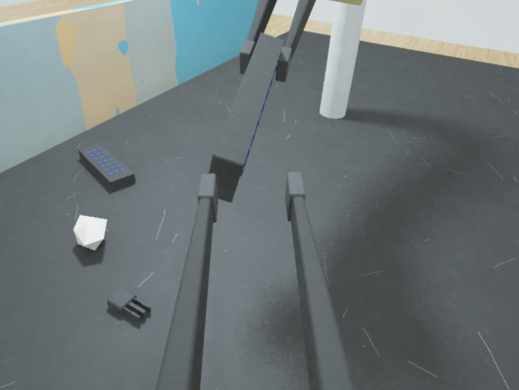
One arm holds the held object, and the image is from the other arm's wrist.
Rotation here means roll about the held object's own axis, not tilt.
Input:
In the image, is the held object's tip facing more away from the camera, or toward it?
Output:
toward
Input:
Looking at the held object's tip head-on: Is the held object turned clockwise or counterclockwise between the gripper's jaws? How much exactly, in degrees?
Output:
clockwise, 10°
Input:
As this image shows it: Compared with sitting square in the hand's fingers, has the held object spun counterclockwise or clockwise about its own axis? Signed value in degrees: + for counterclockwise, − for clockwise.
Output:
-10
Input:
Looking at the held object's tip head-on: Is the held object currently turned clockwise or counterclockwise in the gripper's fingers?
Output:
clockwise
